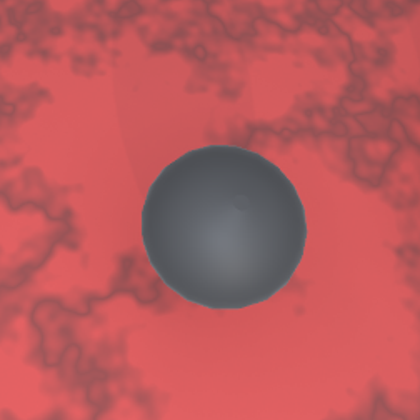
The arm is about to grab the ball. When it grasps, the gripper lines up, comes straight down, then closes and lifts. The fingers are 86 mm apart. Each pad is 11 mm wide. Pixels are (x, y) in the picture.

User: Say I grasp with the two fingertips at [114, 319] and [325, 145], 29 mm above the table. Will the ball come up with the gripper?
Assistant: Yes.
